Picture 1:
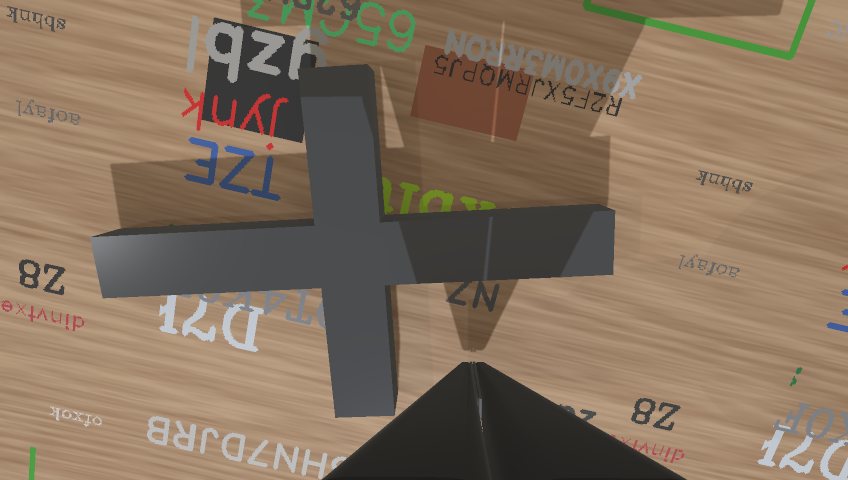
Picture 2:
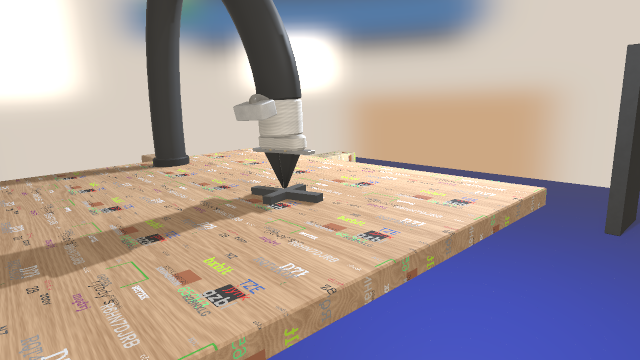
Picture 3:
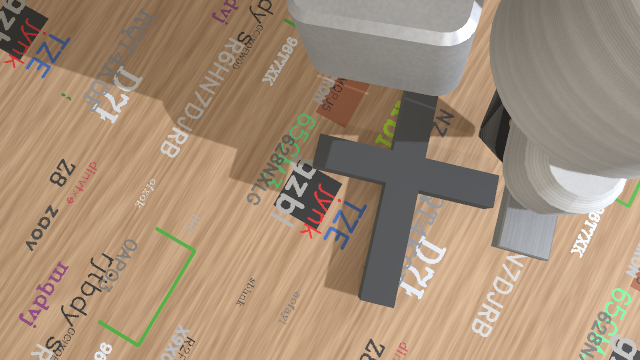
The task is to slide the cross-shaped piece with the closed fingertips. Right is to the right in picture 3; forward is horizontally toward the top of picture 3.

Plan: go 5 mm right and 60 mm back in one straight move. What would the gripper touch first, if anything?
The cross-shaped piece
